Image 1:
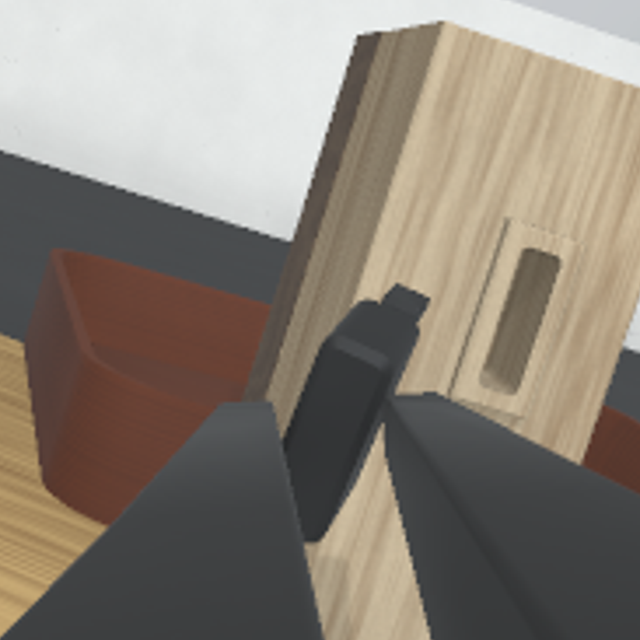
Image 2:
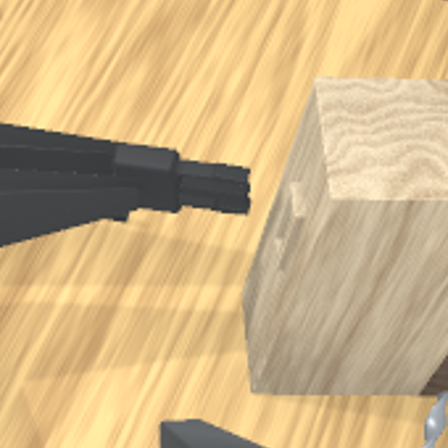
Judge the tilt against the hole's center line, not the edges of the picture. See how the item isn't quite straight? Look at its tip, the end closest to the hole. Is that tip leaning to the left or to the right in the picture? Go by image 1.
Right
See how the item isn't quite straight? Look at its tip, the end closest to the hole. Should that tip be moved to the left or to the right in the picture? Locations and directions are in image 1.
Left
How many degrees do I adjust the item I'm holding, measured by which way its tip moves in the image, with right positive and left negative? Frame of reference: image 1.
-19.6°
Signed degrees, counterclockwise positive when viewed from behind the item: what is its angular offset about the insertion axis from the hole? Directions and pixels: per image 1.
-3.9
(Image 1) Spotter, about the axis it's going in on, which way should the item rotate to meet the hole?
Counterclockwise
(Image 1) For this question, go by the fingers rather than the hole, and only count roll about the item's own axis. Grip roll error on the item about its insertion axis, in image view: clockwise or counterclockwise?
clockwise
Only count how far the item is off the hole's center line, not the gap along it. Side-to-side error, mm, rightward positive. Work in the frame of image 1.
-17.0 mm
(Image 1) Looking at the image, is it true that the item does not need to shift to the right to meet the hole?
No
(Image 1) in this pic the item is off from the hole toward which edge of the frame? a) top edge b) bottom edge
b
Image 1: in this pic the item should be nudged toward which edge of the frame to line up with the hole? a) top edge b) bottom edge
a
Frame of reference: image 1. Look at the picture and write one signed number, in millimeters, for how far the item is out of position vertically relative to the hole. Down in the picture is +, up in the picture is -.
+2.0 mm
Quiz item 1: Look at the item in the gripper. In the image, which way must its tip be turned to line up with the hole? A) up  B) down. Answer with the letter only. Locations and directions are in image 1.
B
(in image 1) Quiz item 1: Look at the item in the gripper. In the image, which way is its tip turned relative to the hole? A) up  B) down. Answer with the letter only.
A
